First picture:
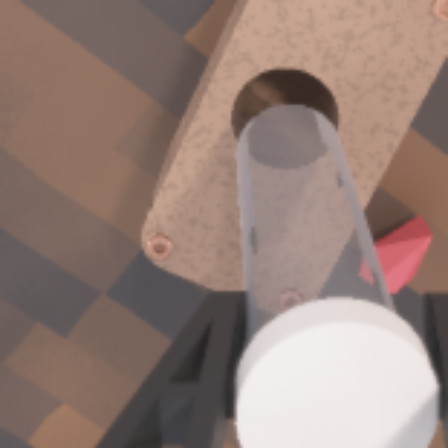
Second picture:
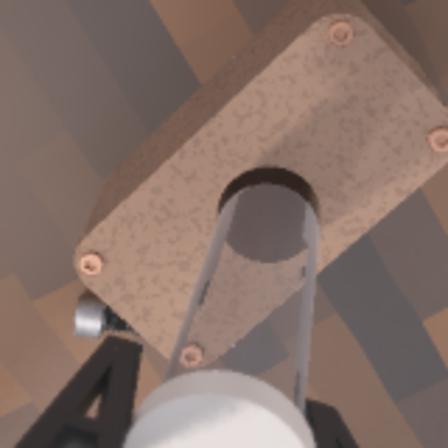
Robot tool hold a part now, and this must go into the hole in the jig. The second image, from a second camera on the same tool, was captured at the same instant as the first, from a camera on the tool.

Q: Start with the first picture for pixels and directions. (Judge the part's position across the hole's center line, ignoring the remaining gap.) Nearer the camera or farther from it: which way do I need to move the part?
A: Nearer the camera.
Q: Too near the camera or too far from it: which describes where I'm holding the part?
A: Too far from it.
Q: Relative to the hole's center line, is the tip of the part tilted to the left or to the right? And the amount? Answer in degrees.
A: left, 5°
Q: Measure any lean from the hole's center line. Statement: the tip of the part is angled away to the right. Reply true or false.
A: false
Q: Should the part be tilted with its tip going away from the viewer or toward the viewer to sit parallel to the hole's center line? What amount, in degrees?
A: toward, 1°
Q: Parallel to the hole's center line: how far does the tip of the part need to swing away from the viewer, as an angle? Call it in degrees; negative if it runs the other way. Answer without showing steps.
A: -1
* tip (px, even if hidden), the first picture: (288, 153)
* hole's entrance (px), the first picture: (285, 119)
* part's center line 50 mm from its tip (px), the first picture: (309, 261)
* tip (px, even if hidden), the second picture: (268, 230)
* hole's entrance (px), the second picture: (268, 215)
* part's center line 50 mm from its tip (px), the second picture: (246, 335)
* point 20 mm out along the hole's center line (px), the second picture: (269, 249)
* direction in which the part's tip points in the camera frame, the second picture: [0.12, -0.33, 0.94]
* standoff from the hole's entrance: 15 mm
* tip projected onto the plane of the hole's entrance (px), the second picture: (267, 206)
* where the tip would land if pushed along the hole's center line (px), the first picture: (290, 127)
